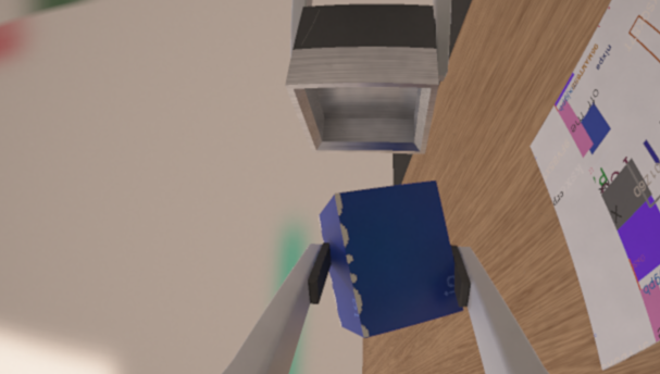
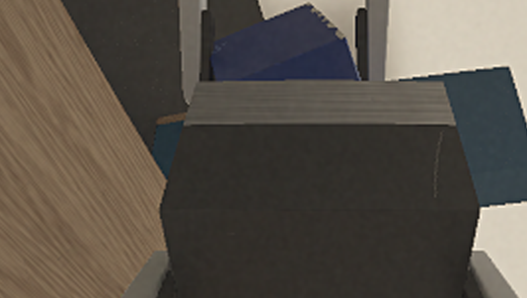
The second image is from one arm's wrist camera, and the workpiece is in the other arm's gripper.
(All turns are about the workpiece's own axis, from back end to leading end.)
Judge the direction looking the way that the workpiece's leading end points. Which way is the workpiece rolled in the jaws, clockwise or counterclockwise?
clockwise
